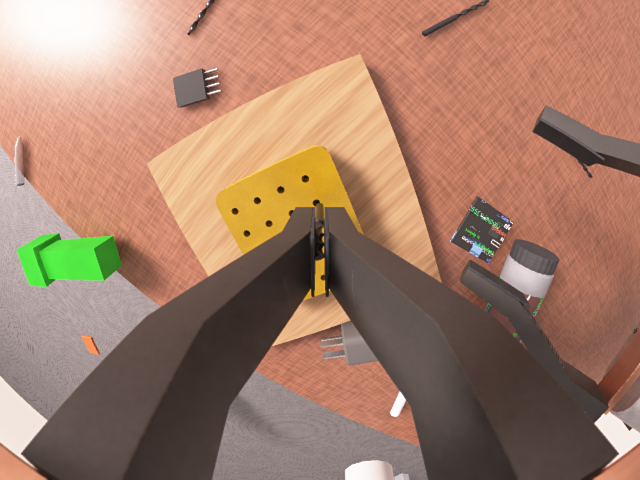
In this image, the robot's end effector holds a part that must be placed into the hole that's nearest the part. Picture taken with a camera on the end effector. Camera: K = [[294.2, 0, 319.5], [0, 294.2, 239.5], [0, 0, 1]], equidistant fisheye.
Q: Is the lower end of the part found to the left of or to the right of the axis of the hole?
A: Right
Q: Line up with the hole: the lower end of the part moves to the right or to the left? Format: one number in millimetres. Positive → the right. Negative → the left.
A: -2.0
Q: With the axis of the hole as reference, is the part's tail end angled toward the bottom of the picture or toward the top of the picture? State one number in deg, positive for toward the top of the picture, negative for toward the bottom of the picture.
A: 0
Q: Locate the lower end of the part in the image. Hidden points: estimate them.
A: (319, 206)
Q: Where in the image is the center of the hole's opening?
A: (316, 203)
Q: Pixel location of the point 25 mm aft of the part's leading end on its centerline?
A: (319, 220)
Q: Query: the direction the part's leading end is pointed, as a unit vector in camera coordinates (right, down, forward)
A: [0.00, -0.37, 0.93]
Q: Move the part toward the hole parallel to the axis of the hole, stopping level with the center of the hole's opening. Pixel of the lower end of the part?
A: (319, 203)
